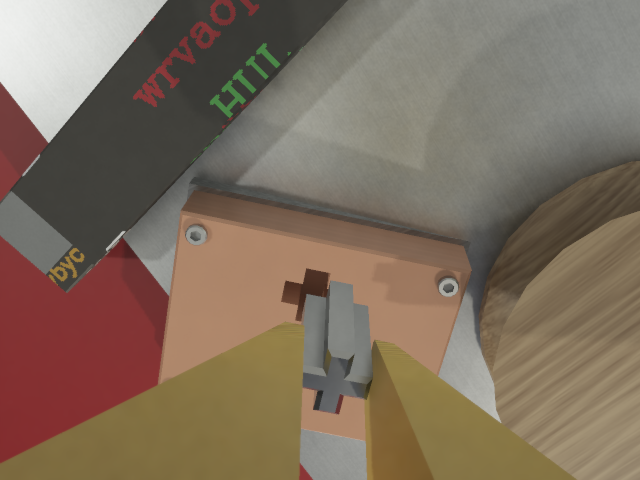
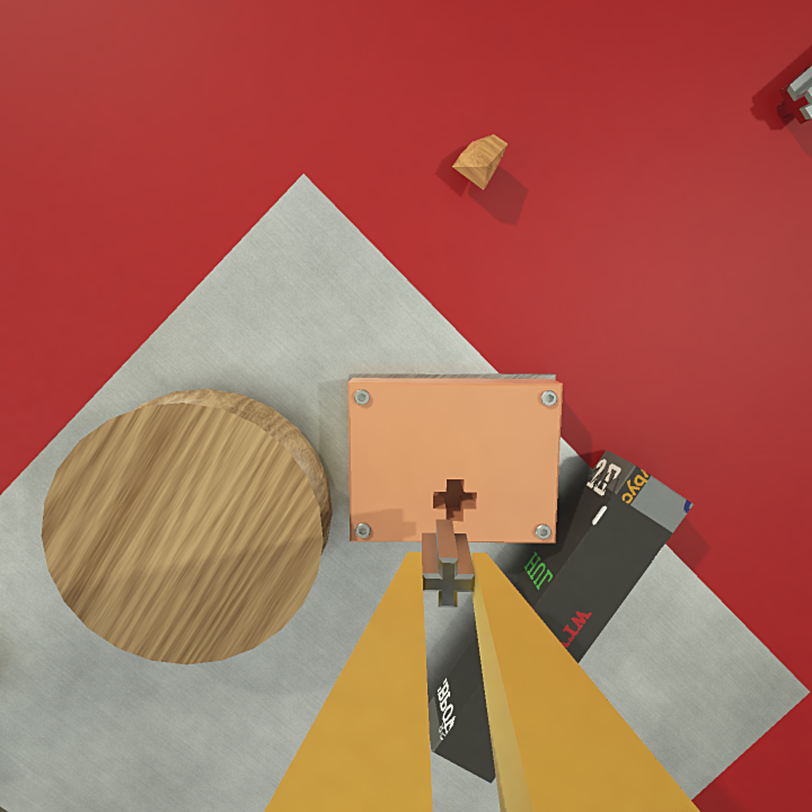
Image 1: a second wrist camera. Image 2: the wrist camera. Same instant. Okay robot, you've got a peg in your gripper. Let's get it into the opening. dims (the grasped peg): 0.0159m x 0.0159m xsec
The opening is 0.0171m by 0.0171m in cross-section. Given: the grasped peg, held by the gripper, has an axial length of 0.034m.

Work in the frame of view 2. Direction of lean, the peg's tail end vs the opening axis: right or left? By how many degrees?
Left, 1°
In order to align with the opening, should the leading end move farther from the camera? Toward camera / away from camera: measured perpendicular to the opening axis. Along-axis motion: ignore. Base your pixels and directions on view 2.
No
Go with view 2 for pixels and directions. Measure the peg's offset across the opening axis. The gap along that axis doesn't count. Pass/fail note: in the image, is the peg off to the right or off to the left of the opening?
Off to the left
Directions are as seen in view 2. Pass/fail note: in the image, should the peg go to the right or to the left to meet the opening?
To the right
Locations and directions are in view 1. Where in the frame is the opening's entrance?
(312,297)
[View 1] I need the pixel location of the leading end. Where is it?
(335,307)
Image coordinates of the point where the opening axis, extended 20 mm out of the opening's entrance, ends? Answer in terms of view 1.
(307,332)
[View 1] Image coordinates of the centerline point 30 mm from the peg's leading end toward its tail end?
(333,373)
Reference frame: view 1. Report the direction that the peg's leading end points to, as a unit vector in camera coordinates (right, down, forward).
[0.02, -0.39, 0.92]
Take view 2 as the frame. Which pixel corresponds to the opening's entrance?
(454,500)
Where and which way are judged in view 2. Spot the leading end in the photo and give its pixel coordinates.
(443,539)
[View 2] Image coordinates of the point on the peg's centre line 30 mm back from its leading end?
(447,577)
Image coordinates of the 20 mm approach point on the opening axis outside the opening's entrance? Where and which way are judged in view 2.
(459,518)
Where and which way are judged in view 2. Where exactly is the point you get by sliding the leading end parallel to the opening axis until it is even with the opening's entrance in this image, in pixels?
(440,520)
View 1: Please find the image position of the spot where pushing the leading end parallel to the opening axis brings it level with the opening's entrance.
(337,275)
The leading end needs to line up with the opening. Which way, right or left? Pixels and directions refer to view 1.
Left
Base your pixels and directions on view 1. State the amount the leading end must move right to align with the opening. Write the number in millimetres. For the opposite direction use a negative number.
-6.4
